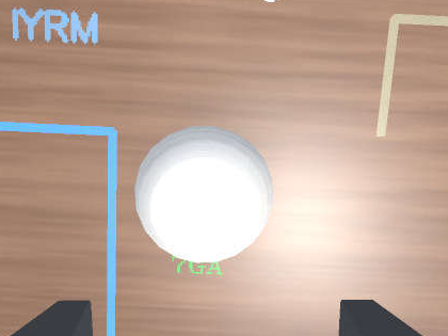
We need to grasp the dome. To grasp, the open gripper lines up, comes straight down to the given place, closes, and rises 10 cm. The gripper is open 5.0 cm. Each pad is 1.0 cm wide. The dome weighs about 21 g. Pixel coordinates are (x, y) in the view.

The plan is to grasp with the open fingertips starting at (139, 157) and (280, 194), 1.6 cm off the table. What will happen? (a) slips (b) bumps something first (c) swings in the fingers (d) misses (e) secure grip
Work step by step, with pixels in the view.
Way in: clear.
The fingers overlap it by 0.9 cm from their tips.
They meet a corner or a slope.
That's too steep for friction to hold.
Answer: a
